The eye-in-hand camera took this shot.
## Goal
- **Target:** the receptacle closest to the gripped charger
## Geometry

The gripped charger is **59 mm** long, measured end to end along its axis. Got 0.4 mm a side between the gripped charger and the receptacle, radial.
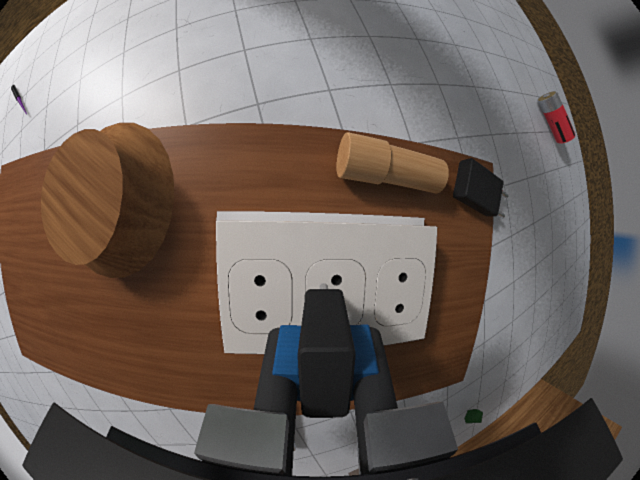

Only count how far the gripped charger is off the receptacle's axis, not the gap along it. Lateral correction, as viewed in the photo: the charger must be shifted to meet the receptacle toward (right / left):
Right
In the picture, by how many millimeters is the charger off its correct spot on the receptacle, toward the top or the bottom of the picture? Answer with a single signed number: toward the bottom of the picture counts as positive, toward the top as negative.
+1.7 mm
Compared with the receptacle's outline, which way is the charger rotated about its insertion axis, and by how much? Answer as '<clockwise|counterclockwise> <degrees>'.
counterclockwise 2
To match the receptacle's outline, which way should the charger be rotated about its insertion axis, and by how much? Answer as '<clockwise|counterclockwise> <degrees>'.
clockwise 2
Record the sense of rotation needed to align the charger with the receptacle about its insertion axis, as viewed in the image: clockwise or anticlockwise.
clockwise
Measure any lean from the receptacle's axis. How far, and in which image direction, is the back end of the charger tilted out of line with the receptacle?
10° to the left
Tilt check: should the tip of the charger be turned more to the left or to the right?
left
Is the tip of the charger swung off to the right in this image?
Yes.
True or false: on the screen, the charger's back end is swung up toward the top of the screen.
False
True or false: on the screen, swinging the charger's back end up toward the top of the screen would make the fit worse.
False
